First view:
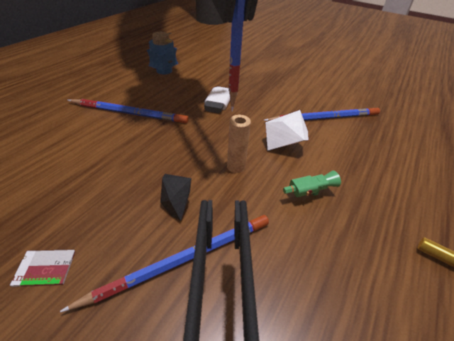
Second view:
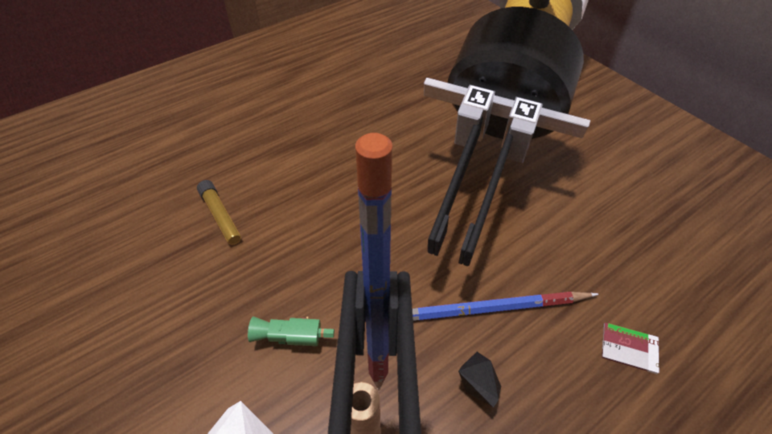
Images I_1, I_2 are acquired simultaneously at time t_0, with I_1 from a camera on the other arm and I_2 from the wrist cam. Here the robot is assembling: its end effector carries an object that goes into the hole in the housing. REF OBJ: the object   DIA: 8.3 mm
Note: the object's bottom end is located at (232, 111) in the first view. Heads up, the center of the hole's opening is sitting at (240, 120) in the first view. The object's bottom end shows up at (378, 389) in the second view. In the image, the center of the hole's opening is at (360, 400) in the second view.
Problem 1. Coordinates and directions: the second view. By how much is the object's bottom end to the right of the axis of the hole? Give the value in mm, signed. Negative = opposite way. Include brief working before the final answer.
Lower end at (378, 389), hole at (360, 400)
Gap along the axis ≈ 11.1 mm
Pushed straight in, it lands at (379, 398)
Its miss has a component of 18.2 px to the right
Scale that way ≈ 2.14 px/mm
Offset = 18.2 / 2.14 = 8.5 mm
So: 8.5

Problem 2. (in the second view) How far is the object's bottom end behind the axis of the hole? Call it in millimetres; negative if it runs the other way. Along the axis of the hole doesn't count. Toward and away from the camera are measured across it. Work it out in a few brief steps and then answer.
The second view: lower end at (378, 389), hole at (360, 400)
The first view: lower end at (232, 111), hole at (240, 120)
Let g be the gap along the axis, d the offset away from the second view's camera, and s the offset to the right in the second view
s ≈ 8.5 mm
In the second view it looks 3.6 mm out along the axis: 0.34 g + 0.94 d - 0.05 s = 3.6
In the first view it looks 6.7 mm out along the axis: 0.84 g - 0.47 d - 0.29 s = 6.7
Solving: g = 11.1 mm, d = 0.3 mm
So: 0.3

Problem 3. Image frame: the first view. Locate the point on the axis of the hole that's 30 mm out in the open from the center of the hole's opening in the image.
(243, 87)

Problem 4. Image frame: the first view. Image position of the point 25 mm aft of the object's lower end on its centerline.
(233, 81)

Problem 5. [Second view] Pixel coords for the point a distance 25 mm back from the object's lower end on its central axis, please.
(378, 366)

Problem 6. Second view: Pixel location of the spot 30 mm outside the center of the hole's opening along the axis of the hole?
(358, 375)

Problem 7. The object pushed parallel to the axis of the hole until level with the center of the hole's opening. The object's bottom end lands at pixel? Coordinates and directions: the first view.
(231, 122)

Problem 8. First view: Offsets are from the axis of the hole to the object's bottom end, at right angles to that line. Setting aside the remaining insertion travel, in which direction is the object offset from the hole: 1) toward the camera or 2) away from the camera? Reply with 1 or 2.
1

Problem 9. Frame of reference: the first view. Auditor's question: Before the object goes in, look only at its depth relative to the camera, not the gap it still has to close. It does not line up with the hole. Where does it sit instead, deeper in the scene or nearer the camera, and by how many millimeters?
Nearer the camera, 4.5 mm

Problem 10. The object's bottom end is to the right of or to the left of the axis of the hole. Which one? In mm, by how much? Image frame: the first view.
7.2 mm left

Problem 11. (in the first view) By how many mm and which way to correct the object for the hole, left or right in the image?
7.2 mm right
